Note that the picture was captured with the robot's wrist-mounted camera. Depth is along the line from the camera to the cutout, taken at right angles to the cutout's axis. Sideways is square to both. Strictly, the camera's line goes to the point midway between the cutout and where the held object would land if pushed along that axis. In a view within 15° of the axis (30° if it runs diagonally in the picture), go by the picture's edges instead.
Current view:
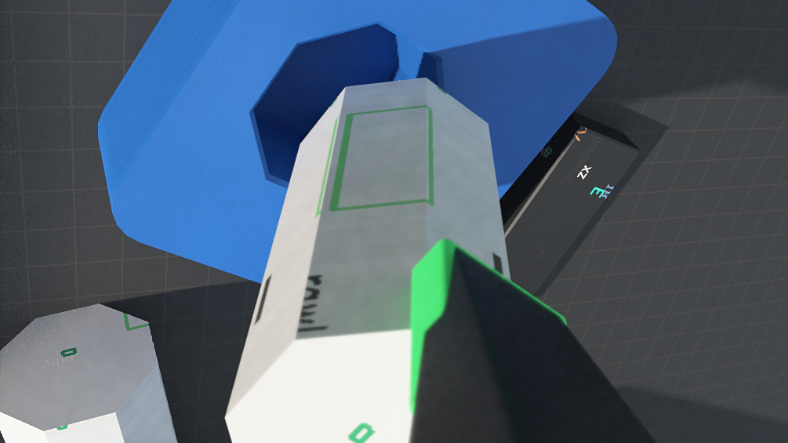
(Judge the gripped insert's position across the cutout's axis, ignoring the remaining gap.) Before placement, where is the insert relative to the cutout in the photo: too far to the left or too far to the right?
It's too far to the right.
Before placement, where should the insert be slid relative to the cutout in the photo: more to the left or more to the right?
It should be slid more to the left.
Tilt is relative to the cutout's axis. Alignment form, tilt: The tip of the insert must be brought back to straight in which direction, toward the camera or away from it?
The tip must be brought back 17.1° toward the camera.
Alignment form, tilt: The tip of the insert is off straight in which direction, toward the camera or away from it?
The tip is off straight by 17.1° away from the camera.
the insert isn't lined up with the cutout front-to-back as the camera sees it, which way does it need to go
forward, toward the camera
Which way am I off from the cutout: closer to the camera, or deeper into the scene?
Deeper into the scene.
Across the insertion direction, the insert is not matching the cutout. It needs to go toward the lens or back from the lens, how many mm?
Toward the lens, 6 mm.
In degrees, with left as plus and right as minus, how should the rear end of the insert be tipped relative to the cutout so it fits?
-15.5°
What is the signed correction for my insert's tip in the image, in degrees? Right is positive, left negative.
-15.5°
